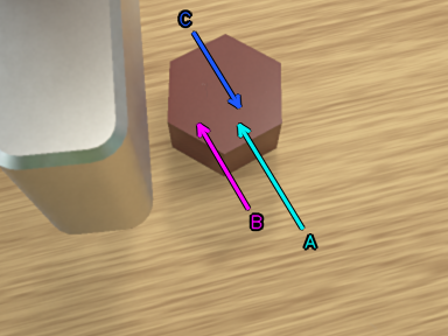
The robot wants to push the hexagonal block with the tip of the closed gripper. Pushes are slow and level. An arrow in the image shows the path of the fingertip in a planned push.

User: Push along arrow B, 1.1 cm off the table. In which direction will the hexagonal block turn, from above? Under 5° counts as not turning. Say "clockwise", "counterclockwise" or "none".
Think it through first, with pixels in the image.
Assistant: The push goes from (248, 208) to (199, 125).
In the image, it goes mostly up.
The center of mass is at (224, 106).
The push's line passes left of the center of mass.
Pushing up, left of the center of mass, turns it clockwise.
Answer: clockwise
